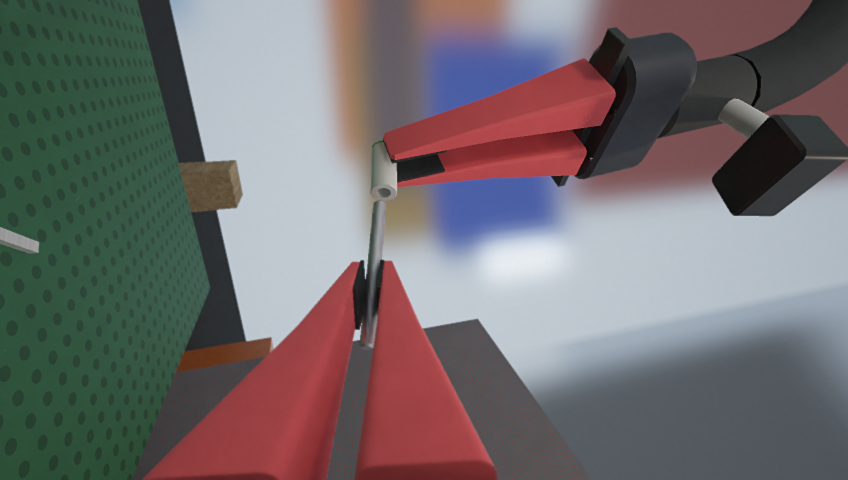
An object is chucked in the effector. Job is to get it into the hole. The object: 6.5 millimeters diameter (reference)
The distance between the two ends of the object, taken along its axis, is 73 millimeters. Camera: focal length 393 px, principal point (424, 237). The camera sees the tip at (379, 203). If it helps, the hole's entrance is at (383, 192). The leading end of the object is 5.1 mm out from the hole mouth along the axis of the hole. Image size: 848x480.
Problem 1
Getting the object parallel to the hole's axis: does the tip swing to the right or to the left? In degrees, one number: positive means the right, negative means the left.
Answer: -3.2

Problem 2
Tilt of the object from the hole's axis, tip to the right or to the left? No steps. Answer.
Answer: right

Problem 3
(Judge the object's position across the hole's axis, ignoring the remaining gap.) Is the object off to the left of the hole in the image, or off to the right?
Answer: It's off to the left.

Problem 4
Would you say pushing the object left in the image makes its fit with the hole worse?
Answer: Yes

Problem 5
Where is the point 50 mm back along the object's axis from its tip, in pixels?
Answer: (371, 294)

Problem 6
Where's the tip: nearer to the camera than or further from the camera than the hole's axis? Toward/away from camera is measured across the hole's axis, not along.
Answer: further

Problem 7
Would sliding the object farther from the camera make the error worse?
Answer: Yes

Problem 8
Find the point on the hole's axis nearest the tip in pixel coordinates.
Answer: (383, 200)

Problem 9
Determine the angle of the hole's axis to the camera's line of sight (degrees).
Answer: 49.6 degrees

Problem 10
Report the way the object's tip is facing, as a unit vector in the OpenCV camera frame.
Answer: [0.00, -0.83, 0.56]

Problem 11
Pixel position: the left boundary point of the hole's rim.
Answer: (376, 192)

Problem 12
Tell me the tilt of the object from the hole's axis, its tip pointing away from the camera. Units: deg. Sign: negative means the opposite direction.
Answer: -0.4

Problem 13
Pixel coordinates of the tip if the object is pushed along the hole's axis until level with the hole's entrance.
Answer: (379, 195)
